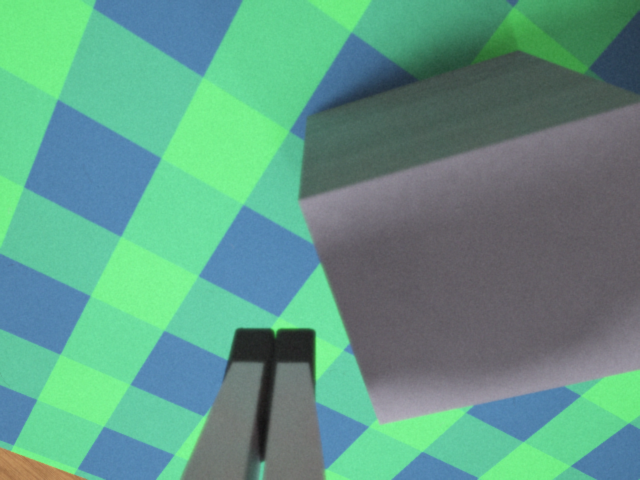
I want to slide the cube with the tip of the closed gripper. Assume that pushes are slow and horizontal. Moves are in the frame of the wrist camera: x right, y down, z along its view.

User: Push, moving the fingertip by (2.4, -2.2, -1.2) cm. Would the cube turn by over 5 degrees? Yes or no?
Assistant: Yes
